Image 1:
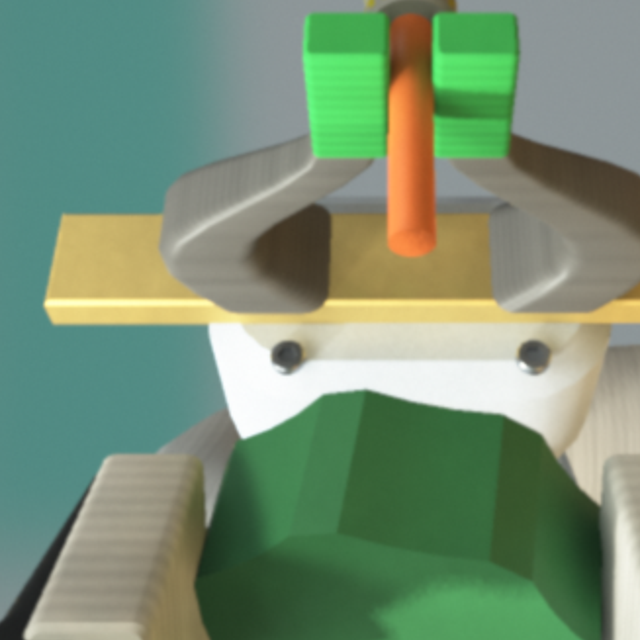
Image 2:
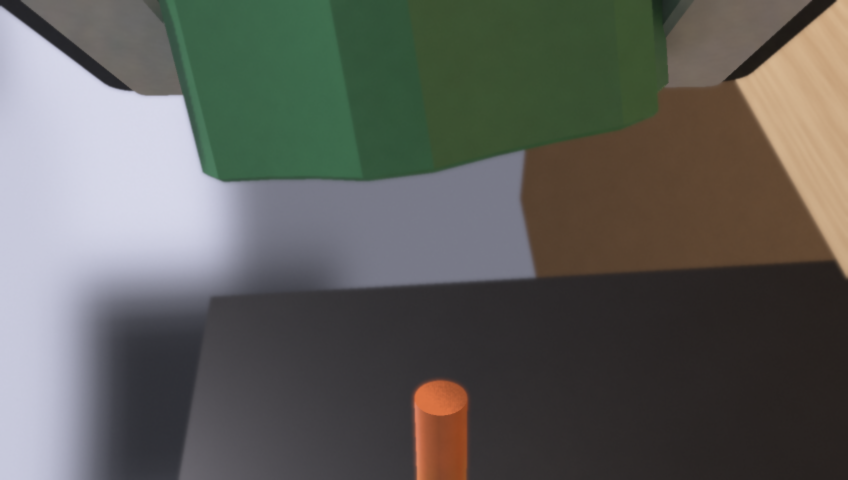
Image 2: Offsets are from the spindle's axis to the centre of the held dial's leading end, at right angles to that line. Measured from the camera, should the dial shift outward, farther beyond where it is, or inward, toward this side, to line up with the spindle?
Outward
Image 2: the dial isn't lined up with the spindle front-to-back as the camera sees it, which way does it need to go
back, away from the camera
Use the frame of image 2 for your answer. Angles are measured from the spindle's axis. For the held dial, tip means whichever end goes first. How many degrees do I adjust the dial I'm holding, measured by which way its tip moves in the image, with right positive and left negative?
-8°
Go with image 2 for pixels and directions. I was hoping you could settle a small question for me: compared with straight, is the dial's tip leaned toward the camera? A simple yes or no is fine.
Yes
